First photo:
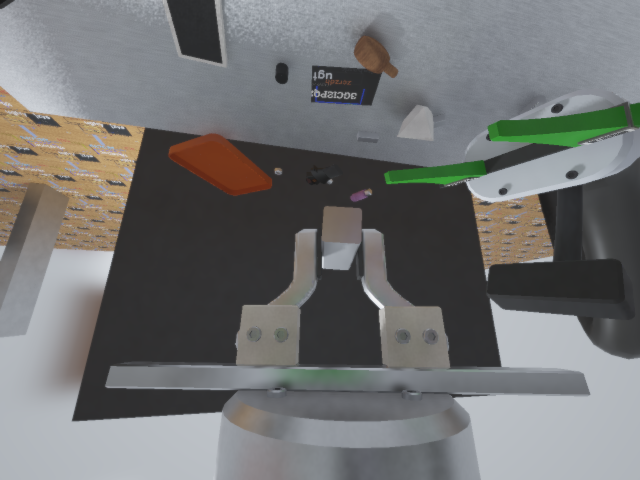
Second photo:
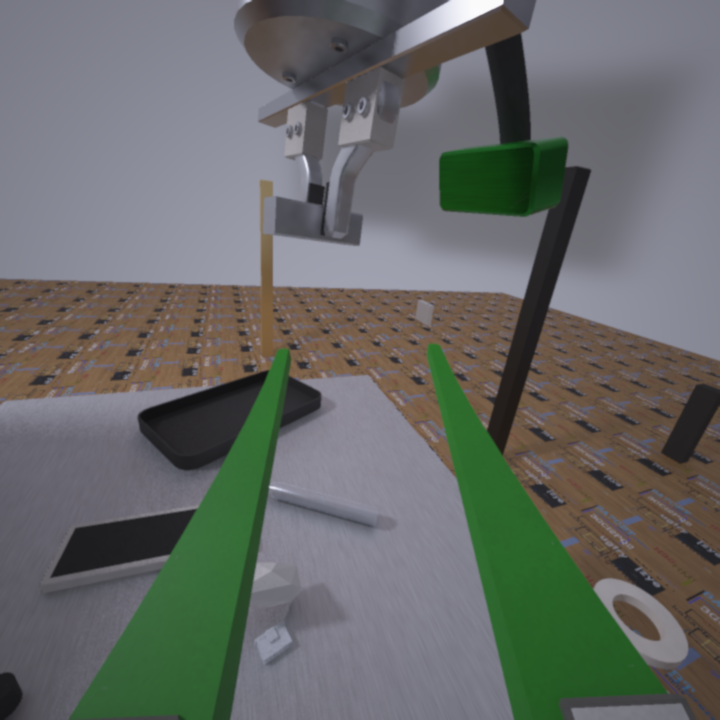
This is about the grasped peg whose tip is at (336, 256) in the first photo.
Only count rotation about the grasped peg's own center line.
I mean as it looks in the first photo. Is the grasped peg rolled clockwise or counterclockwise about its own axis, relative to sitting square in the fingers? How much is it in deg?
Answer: Clockwise, 4°
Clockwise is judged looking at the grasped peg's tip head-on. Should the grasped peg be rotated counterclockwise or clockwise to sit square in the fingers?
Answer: Clockwise
